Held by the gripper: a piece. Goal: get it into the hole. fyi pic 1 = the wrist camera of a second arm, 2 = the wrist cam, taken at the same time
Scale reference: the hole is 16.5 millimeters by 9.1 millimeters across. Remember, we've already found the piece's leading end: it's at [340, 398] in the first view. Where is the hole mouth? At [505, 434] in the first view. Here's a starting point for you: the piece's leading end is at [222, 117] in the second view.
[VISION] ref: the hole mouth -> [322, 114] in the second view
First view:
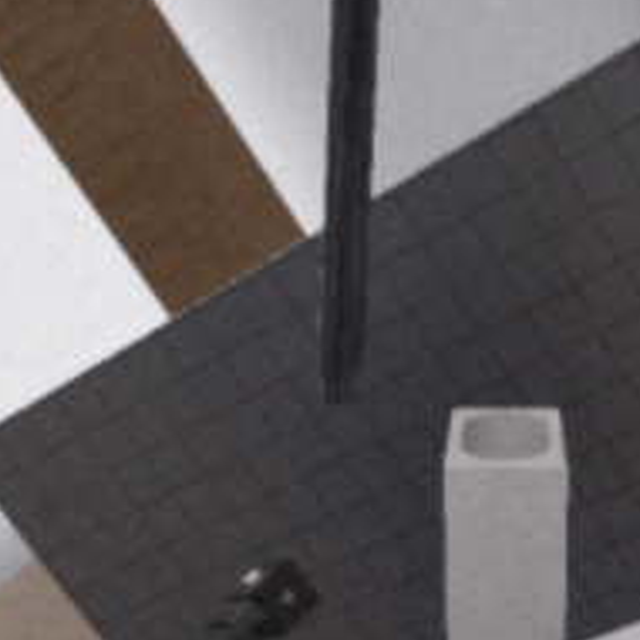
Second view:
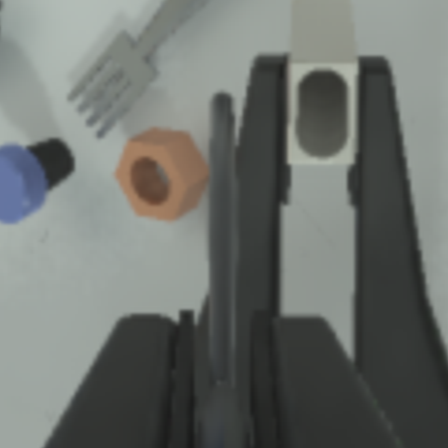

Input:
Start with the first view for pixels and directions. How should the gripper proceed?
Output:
Swing the piece's tail end 4° left and 5° to the near side, pivoting on its leading end. Move the piece 16.9 mm right. Then push it straight in.
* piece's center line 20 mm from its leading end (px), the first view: [348, 200]
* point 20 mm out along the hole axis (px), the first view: [505, 240]
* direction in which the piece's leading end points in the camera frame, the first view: [-0.07, 0.98, 0.19]
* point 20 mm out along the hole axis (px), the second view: [323, 160]
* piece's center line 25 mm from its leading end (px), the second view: [222, 163]
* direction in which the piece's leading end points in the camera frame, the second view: [0.03, -0.19, 0.98]
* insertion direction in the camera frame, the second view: [0.09, -0.28, 0.96]
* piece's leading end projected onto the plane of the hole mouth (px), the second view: [223, 109]
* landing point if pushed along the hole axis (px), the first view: [341, 432]
